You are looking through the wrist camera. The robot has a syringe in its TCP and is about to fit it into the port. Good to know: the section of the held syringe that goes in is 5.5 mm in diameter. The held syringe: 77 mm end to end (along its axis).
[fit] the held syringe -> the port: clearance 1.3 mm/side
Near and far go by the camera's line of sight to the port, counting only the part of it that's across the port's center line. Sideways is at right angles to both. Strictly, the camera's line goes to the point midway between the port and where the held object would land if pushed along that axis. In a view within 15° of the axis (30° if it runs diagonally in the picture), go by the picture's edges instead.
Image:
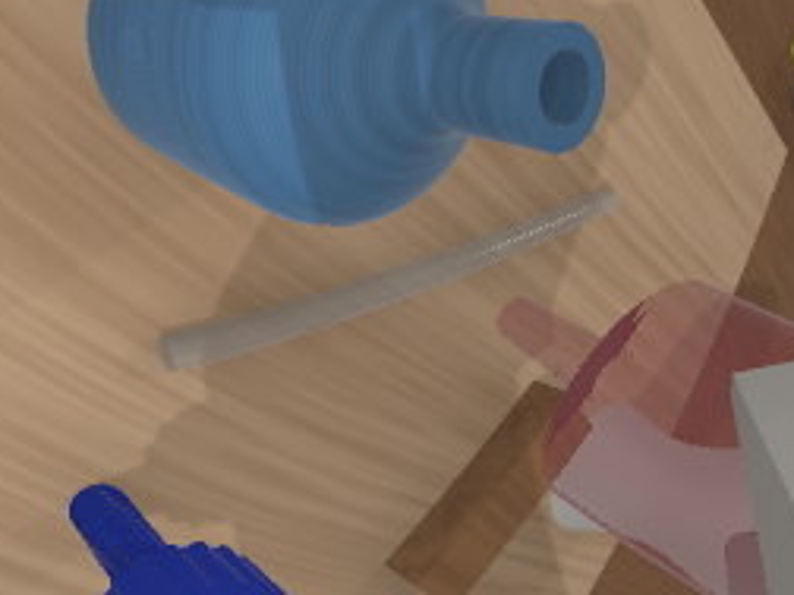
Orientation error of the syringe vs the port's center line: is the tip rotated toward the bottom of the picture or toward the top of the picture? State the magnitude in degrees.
Up, 11°

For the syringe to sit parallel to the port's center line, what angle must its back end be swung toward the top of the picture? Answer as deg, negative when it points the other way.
11

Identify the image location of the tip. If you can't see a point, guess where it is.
(513, 315)

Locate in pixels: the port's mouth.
(565, 87)

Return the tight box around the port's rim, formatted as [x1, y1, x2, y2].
[539, 47, 590, 127]

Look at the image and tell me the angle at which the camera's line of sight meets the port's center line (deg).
52°

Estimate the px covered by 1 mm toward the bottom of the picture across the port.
9.7

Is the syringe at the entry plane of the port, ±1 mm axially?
Yes

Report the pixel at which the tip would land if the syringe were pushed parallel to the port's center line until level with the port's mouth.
(507, 313)

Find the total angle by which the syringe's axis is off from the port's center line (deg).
11°
